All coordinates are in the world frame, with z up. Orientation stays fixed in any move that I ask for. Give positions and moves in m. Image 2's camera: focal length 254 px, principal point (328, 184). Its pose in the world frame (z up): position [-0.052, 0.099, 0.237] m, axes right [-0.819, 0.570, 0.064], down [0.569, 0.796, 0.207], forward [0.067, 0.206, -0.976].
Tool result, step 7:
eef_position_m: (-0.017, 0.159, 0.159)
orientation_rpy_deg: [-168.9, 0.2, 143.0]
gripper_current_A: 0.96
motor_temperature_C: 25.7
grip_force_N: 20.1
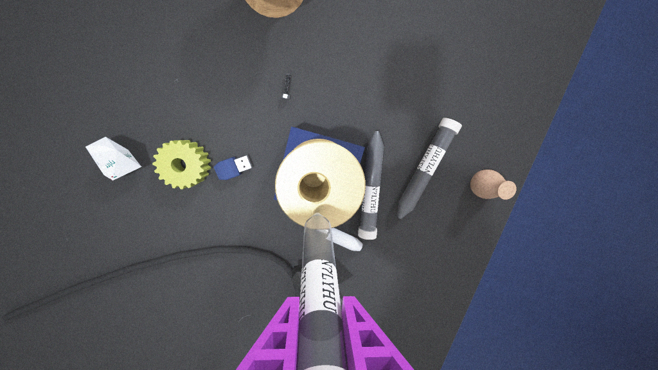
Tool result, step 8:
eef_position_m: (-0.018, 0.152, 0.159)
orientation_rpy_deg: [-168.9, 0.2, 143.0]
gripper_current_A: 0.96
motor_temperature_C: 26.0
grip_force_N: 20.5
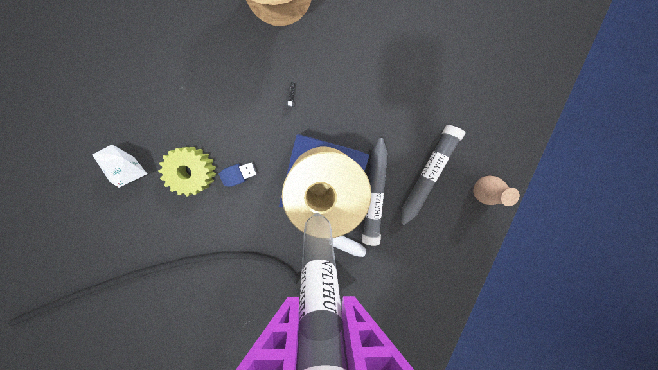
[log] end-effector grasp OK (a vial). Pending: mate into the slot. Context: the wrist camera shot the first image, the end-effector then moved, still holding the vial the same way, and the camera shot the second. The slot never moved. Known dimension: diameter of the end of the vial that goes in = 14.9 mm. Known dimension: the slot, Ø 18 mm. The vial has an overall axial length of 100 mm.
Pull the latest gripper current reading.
0.96 A
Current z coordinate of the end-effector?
0.159
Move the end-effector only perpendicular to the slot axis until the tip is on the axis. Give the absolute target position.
(-0.025, 0.145, 0.159)
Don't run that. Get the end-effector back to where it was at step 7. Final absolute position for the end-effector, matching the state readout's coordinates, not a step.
(-0.017, 0.159, 0.159)
